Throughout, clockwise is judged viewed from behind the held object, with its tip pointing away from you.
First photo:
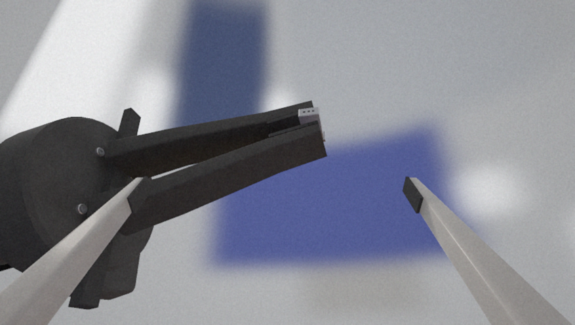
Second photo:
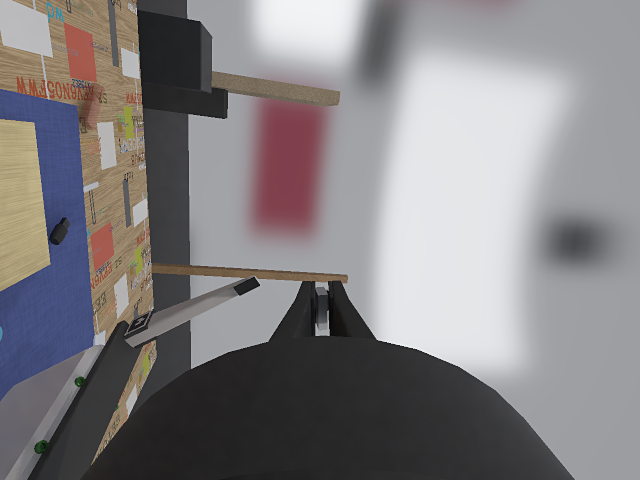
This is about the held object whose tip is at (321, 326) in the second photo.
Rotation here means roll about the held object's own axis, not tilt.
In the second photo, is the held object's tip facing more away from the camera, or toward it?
Away
